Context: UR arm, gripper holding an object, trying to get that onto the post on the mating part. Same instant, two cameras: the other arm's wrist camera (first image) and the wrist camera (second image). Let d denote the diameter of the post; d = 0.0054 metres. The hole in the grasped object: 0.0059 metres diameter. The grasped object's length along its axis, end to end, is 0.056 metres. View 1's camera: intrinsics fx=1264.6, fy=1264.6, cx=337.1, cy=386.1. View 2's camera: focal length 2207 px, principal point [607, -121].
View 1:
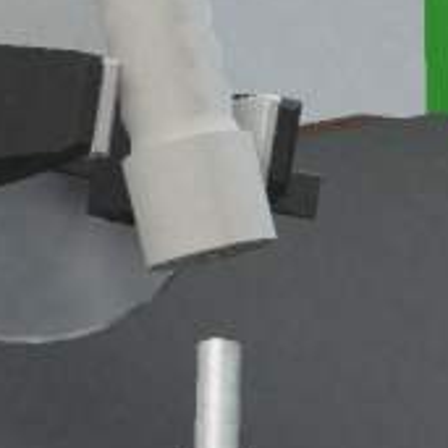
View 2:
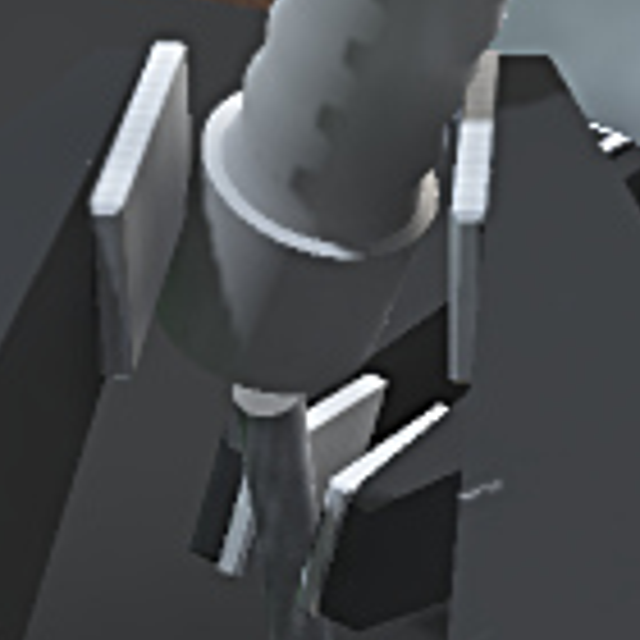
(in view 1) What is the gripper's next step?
Swing the object's back end 15° right and 16° farther from the camera, pivoting on its leading end. Shift the object 1.1 mm right and 0.9 mm closer to the camera. Then guide it straight on.
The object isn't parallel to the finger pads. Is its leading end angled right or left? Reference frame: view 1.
right
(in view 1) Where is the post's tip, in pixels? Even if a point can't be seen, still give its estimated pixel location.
[219, 345]
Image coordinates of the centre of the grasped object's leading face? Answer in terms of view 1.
[213, 256]
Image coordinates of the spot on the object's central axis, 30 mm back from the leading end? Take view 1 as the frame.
[157, 30]
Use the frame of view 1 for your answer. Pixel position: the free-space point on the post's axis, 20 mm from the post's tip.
[223, 200]
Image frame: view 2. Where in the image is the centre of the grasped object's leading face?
[263, 305]
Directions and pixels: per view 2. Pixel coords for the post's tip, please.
[267, 386]
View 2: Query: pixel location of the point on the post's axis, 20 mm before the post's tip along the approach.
[246, 228]
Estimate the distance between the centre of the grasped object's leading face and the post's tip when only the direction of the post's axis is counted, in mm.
12.4 mm
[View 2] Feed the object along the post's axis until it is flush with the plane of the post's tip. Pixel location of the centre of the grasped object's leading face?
[275, 400]
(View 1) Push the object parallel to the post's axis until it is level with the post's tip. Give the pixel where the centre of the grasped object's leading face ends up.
[210, 347]
